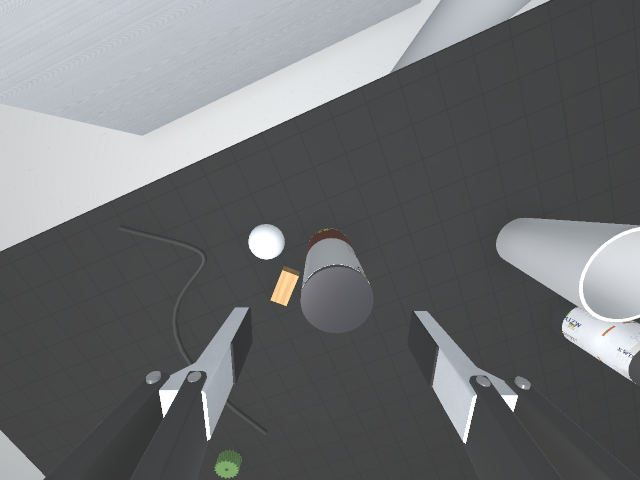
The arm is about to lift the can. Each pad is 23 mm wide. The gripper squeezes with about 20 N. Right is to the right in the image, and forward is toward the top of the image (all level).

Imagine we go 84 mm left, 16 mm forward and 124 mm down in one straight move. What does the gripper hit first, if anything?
The can
